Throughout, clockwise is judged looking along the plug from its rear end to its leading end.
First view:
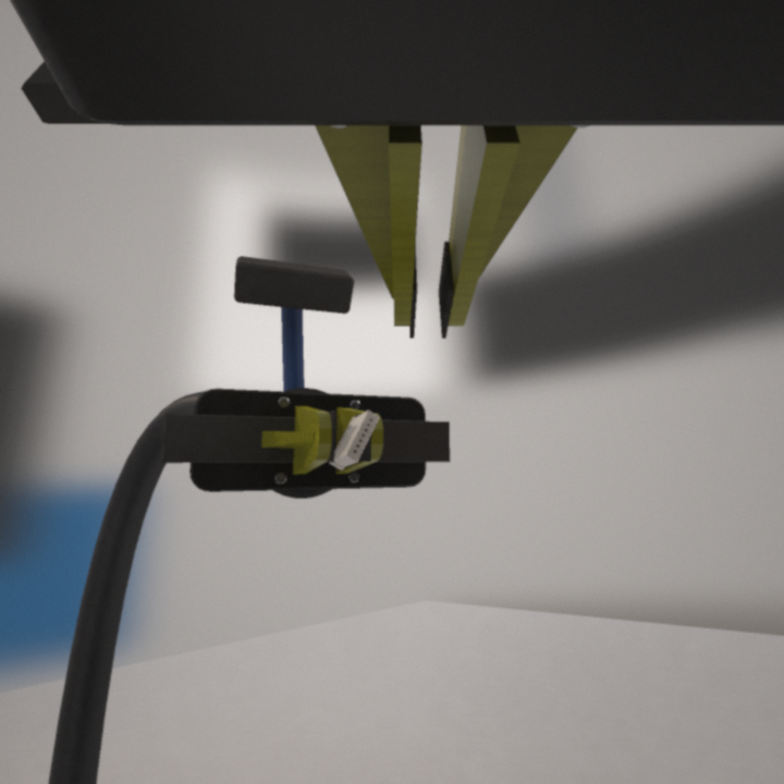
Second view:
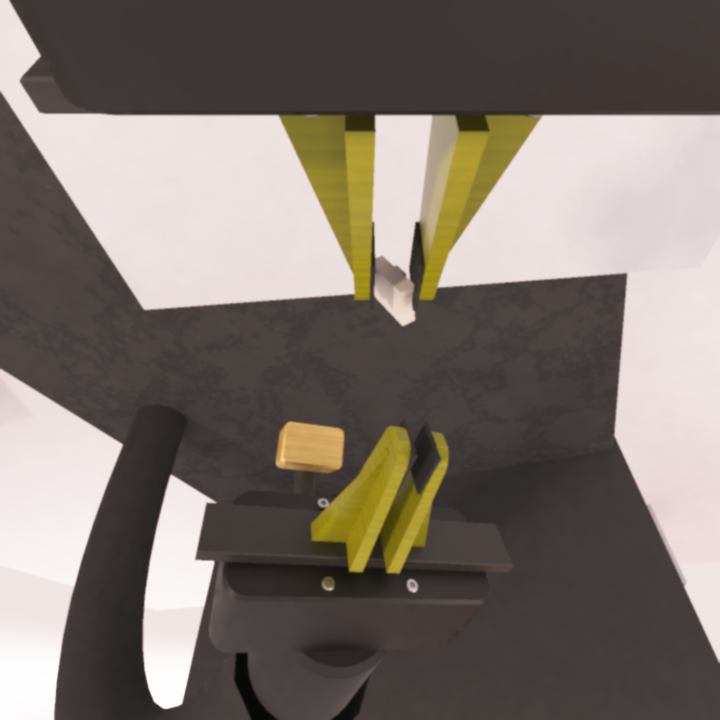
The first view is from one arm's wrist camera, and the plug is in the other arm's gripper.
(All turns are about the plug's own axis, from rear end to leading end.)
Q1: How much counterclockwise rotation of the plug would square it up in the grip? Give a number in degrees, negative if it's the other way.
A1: -29
